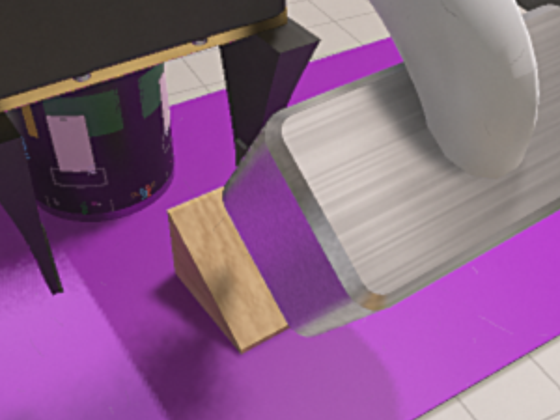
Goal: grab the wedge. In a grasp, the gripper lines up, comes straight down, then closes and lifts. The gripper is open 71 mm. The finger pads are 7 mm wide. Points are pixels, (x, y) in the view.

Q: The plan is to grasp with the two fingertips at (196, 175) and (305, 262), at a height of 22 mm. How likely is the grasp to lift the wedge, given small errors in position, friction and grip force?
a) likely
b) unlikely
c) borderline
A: b
